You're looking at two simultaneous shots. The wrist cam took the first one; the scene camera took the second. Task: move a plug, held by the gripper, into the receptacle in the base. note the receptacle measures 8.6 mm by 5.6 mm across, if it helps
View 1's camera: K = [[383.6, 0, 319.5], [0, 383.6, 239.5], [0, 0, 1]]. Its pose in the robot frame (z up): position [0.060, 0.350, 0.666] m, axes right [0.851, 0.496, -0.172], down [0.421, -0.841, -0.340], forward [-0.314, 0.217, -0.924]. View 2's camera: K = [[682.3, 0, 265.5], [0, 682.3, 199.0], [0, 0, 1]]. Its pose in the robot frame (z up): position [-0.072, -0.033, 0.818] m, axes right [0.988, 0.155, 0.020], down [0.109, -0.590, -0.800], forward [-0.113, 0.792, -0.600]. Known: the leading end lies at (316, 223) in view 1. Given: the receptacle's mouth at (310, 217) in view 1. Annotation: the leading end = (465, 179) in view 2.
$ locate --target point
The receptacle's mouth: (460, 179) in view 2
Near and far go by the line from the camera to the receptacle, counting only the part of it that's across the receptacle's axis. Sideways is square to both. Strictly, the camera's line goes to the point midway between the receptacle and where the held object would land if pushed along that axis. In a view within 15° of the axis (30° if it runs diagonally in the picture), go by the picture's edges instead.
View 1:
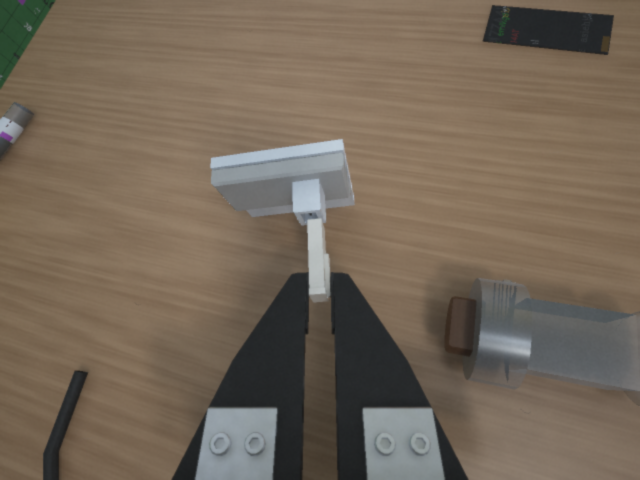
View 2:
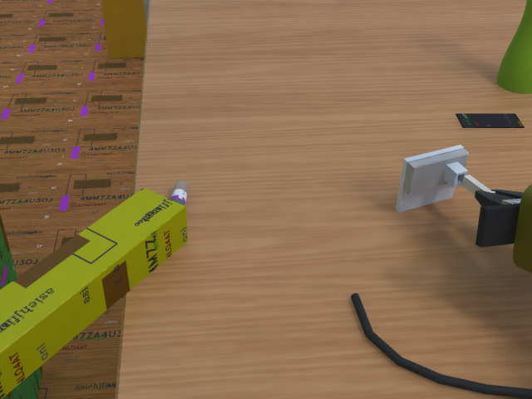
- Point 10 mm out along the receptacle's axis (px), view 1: (311, 243)
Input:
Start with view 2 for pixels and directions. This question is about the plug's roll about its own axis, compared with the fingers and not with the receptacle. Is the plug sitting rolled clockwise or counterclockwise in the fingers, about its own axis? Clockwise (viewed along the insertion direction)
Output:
Counterclockwise
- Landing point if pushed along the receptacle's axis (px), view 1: (315, 216)
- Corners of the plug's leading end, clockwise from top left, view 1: (307, 219), (321, 217), (324, 227), (311, 229)
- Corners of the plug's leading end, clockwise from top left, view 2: (463, 175), (469, 174), (467, 184), (461, 185)
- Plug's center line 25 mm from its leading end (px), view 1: (318, 289)
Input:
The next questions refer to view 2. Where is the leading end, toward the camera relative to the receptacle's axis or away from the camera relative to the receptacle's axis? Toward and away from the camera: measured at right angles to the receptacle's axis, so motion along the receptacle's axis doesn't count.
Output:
Away
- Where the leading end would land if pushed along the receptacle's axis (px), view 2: (463, 177)
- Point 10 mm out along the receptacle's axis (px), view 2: (469, 186)
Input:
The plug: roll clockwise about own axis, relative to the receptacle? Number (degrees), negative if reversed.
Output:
+1
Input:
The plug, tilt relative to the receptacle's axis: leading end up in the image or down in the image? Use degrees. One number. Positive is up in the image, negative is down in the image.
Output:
-3
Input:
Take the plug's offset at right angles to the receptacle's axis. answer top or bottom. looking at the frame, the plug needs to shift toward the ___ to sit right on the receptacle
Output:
bottom
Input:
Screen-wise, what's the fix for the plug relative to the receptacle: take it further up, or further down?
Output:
Take it further down on the screen.
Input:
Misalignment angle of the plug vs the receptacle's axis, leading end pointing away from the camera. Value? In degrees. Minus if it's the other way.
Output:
+3
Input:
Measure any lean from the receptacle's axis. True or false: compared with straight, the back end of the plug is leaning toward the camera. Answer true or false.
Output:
true
